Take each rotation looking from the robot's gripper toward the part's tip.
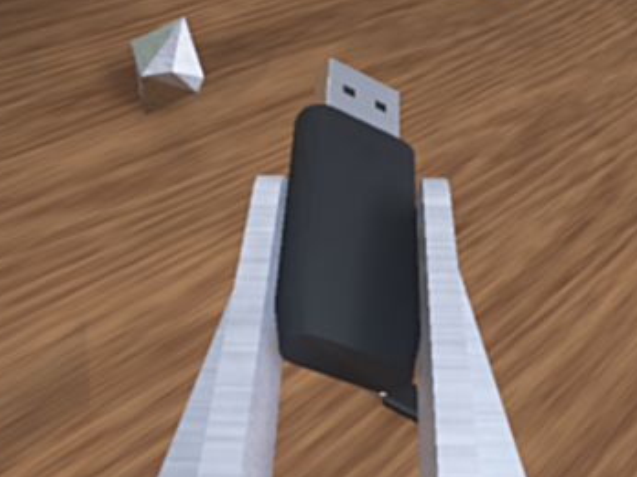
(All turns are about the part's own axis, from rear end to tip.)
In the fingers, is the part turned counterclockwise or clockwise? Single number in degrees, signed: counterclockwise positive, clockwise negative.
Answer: -31
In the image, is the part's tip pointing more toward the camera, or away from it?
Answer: away
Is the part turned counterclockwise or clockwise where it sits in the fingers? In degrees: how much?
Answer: 31° clockwise
